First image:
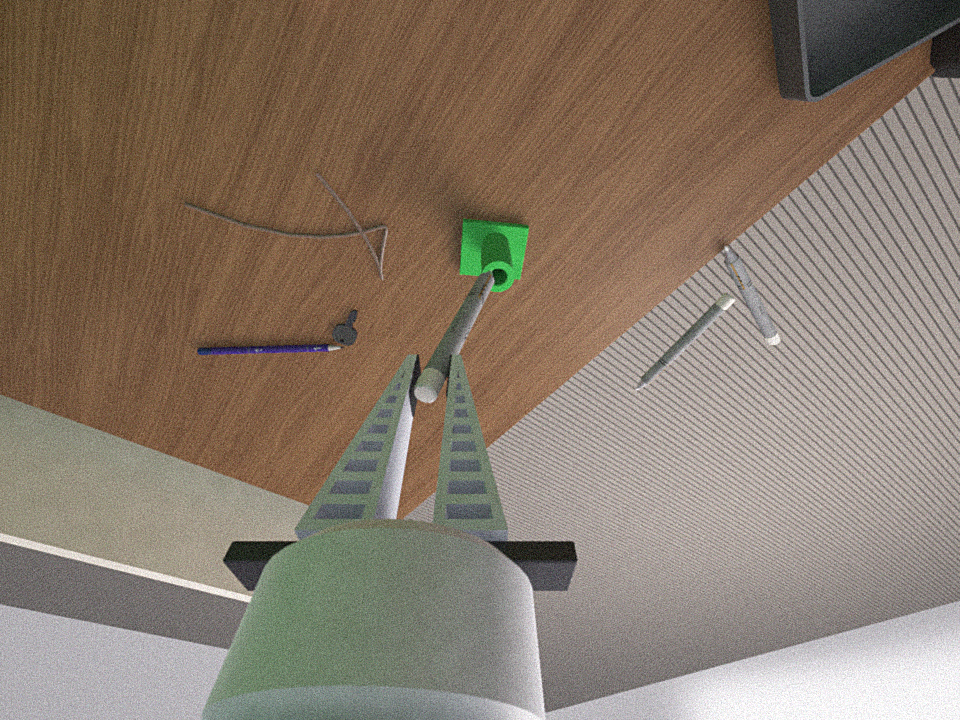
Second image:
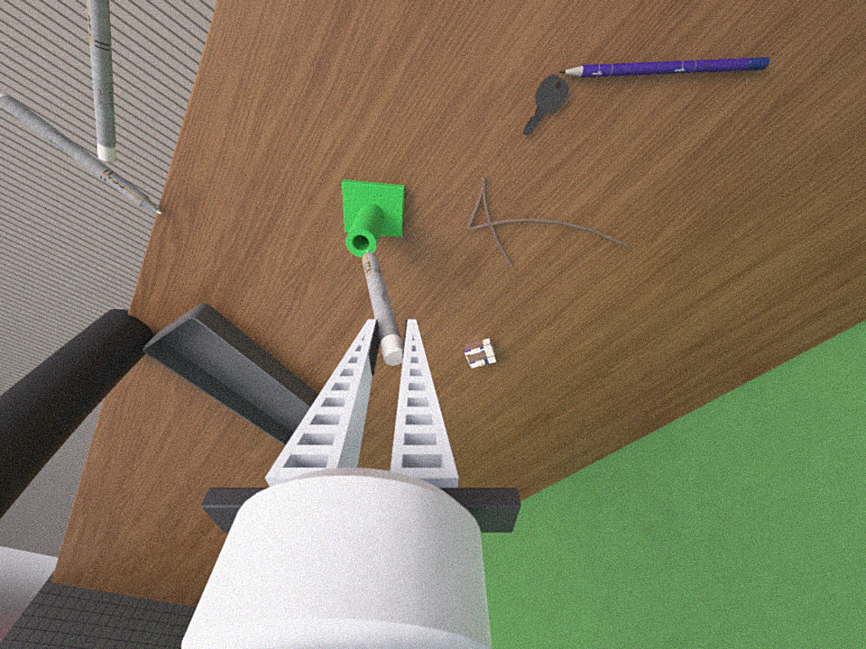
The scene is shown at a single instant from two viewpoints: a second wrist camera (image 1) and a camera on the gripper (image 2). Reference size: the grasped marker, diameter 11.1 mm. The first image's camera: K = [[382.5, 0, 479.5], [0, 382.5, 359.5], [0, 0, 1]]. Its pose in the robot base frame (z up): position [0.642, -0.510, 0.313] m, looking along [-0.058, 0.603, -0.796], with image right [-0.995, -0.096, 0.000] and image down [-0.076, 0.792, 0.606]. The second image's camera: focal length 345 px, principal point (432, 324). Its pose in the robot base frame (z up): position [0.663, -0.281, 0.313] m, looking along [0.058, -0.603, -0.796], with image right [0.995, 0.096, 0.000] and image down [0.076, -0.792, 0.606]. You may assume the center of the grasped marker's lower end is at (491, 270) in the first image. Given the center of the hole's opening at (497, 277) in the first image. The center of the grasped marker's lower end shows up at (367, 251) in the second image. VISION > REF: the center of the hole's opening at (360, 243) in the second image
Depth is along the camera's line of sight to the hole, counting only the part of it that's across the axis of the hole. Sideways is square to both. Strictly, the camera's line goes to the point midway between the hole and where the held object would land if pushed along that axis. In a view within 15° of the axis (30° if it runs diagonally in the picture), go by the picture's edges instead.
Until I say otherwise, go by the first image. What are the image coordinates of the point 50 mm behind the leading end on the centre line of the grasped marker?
(471, 306)
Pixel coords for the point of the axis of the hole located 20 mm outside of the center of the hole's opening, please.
(499, 290)
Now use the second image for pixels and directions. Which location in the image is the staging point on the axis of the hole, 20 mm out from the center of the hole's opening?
(356, 255)
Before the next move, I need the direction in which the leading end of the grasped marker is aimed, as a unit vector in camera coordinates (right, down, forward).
[-0.25, -0.57, 0.78]
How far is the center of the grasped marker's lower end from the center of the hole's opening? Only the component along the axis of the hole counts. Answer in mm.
1.9 mm
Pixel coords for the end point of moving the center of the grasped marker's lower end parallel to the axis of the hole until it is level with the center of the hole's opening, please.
(368, 250)
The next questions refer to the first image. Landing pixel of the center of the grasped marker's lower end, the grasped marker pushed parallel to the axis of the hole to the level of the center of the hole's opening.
(491, 269)
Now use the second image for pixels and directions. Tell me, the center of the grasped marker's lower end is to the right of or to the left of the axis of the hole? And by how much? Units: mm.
Right, 6.8 mm
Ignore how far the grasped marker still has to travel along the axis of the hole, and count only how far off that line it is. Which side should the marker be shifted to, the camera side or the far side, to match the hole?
The camera side, 3.0 mm.
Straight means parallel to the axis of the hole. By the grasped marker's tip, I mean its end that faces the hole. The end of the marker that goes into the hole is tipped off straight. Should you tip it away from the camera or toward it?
toward
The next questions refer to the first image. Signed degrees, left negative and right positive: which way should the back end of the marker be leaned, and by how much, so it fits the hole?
+15°
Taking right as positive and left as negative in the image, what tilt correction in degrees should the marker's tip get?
-15°
